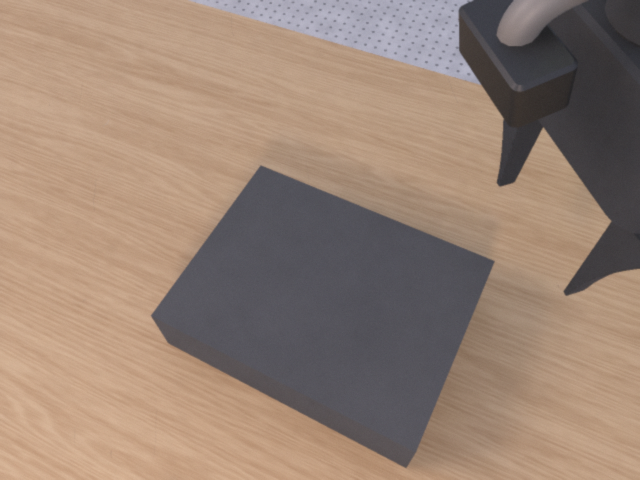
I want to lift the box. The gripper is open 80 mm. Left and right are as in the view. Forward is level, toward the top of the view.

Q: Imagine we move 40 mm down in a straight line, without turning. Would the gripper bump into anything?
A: No
